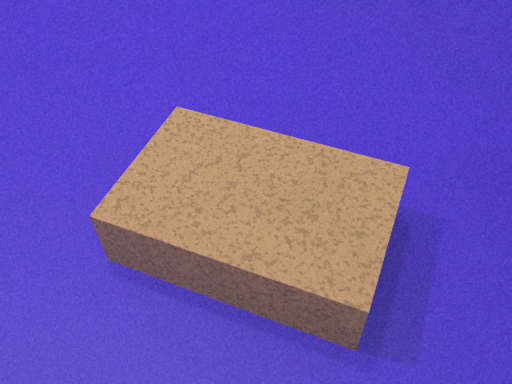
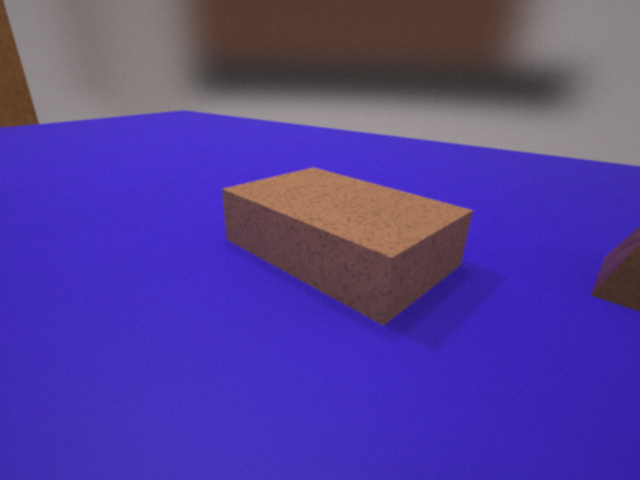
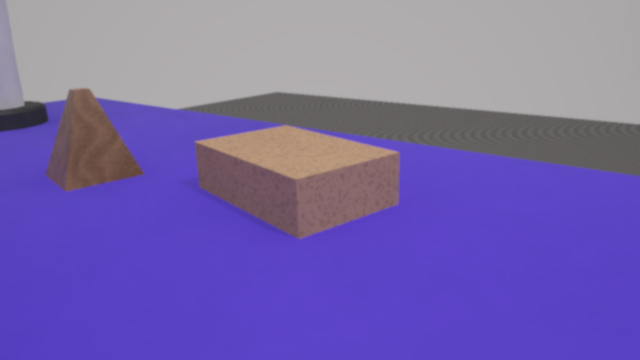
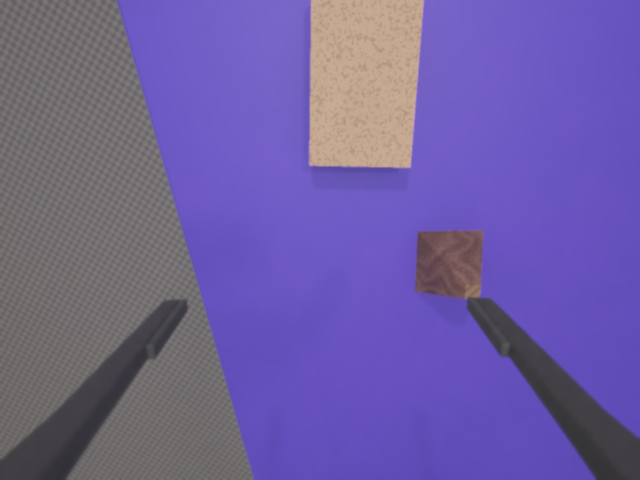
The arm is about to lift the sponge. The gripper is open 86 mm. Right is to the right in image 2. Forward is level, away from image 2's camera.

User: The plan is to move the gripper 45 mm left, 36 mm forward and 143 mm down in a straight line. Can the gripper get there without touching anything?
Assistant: Yes
